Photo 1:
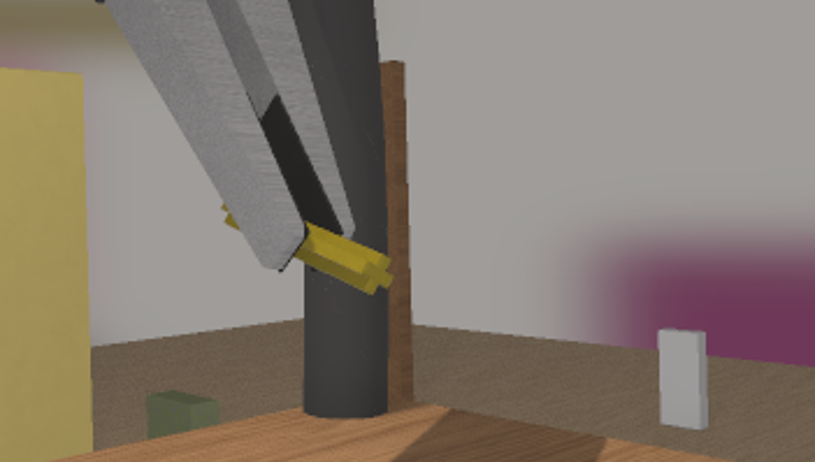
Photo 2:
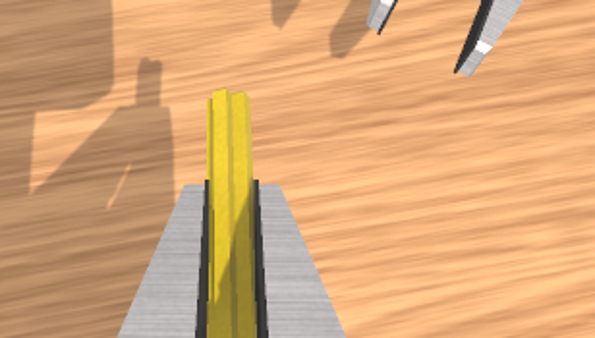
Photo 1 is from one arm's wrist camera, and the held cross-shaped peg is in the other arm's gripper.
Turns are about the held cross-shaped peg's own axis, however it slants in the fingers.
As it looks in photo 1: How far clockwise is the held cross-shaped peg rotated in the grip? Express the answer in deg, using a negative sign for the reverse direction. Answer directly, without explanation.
24.5
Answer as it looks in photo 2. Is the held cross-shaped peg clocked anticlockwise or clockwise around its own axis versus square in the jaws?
anticlockwise
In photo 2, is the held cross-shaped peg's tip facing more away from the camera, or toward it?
away
